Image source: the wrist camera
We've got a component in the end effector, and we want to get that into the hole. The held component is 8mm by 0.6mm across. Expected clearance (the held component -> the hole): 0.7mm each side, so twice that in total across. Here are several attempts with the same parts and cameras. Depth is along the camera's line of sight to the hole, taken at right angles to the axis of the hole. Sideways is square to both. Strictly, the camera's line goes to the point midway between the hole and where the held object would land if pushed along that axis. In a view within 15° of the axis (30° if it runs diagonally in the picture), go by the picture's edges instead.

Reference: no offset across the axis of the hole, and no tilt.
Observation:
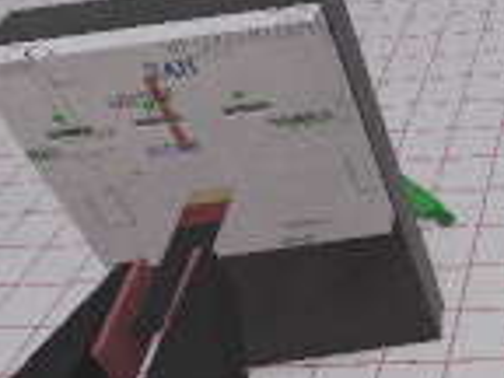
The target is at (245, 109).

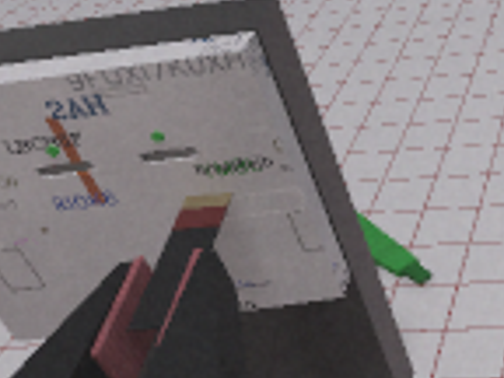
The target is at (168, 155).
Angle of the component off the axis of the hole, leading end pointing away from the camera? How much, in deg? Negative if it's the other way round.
2

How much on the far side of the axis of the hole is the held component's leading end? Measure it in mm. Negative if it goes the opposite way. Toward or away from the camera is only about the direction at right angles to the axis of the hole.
4.2

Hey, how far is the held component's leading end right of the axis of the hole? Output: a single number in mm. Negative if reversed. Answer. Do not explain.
9.1

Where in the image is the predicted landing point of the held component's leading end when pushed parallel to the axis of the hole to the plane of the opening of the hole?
(210, 194)

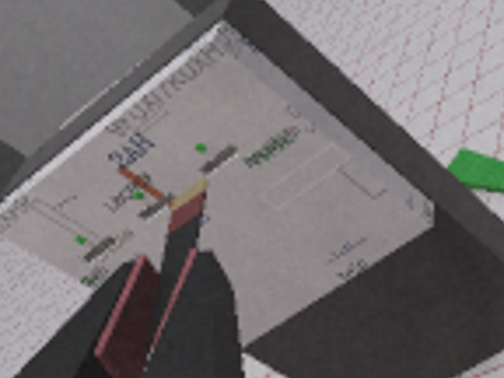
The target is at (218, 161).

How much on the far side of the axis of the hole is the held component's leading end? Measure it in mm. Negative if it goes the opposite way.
-1.1

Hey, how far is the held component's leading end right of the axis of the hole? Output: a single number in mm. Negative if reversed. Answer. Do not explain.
-2.5

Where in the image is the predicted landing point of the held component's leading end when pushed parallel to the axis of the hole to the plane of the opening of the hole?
(207, 151)
